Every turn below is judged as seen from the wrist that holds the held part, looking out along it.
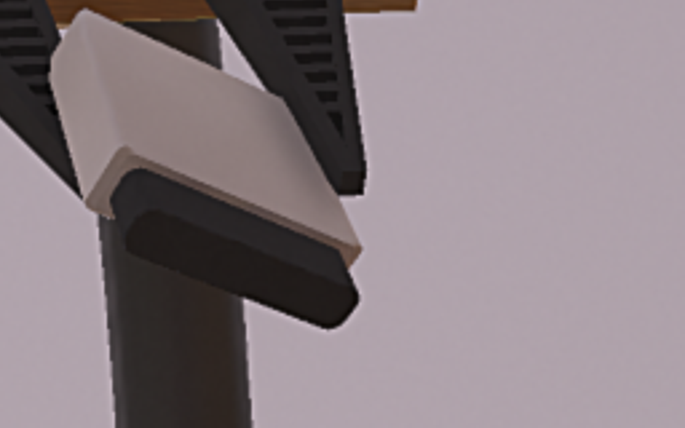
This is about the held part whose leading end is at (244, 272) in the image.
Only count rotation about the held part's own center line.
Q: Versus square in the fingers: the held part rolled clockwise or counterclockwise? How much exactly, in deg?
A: counterclockwise, 26°
